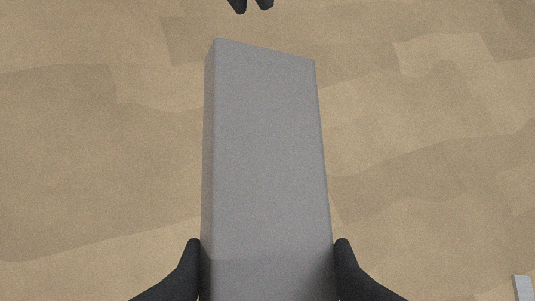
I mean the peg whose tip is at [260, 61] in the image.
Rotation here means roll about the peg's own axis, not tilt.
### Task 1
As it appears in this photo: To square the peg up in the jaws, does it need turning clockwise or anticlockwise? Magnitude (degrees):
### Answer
anticlockwise, 22°

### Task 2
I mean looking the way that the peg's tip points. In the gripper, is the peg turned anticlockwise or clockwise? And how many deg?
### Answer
clockwise, 22°

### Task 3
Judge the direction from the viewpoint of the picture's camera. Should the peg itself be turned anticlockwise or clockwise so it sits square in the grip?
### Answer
anticlockwise

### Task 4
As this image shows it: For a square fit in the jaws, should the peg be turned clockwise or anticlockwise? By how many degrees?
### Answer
anticlockwise, 22°
